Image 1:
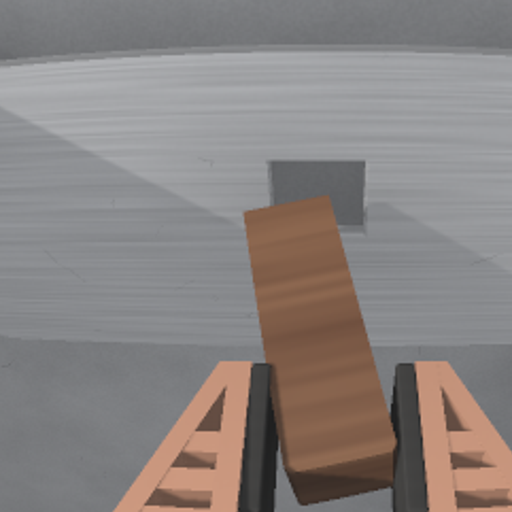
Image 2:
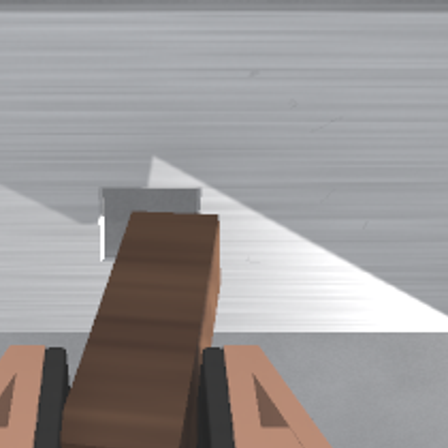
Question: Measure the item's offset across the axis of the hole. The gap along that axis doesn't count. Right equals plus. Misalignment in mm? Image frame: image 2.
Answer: 4.3 mm
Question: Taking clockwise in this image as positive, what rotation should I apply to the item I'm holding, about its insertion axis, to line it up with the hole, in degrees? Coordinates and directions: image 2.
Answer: +6°
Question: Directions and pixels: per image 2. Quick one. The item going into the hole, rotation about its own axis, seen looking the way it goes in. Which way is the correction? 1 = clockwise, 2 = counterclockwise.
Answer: 1
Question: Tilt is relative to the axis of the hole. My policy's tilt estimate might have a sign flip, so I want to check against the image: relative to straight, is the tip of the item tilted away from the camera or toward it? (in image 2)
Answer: The tip is tilted away from the camera.
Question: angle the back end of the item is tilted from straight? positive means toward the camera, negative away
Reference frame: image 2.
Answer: +7°
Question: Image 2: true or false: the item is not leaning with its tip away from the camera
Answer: false
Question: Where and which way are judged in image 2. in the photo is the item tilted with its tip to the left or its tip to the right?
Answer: right
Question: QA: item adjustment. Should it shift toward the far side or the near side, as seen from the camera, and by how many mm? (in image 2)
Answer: Far side, 1.0 mm
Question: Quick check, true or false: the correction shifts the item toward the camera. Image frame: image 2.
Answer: False
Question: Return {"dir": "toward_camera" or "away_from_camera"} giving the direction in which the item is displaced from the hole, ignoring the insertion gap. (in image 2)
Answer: {"dir": "toward_camera"}
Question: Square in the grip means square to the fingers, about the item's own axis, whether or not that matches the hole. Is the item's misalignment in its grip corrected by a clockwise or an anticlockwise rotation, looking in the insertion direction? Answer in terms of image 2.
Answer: Clockwise
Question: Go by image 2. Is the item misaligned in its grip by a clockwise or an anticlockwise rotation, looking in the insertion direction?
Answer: Anticlockwise
